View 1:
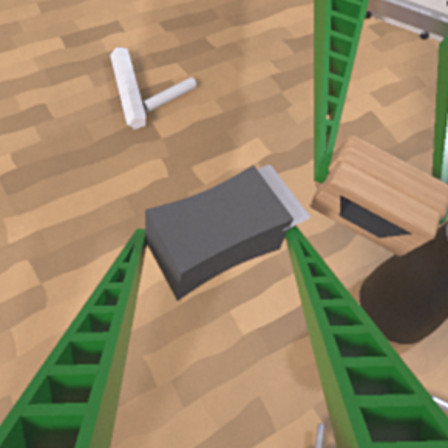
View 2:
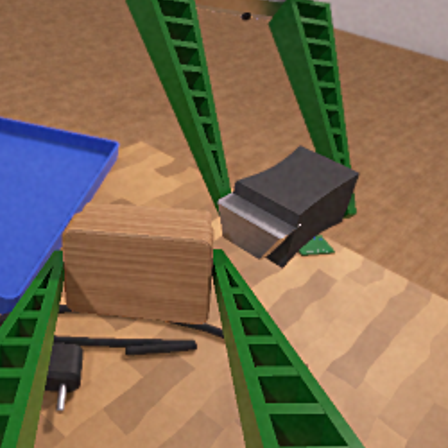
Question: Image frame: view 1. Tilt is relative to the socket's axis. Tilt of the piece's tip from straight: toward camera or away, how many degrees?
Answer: Away, 9.8°
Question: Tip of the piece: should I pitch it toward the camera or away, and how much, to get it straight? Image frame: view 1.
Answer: Toward, 9.8°
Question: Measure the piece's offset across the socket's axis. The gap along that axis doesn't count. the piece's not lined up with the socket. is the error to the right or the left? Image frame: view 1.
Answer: to the left
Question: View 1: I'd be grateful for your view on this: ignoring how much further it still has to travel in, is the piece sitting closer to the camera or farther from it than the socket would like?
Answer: closer
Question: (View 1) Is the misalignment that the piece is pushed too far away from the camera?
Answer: No
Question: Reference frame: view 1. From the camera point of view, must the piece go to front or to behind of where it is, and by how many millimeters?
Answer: To behind, 7.4 mm
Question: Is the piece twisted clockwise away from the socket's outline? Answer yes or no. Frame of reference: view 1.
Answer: No
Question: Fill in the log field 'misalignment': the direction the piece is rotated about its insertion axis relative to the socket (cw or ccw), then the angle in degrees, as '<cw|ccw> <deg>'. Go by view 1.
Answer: ccw 10.1
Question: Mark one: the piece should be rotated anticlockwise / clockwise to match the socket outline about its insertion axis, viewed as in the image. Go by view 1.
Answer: clockwise
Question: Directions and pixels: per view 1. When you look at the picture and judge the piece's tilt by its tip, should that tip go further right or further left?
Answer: The tip should go further left.
